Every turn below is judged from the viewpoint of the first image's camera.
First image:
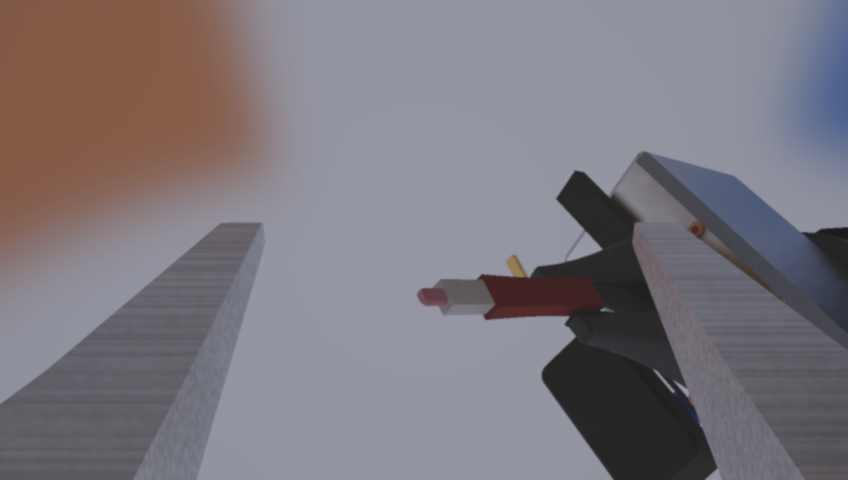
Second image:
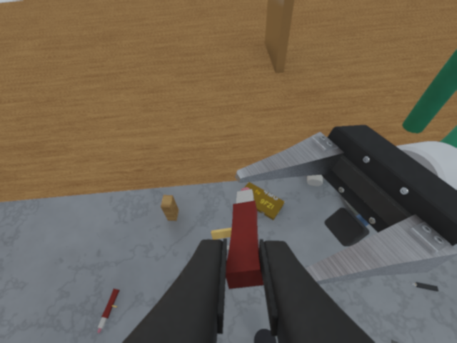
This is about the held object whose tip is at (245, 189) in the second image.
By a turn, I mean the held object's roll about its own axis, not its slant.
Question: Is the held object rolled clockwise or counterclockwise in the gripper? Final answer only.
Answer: Clockwise
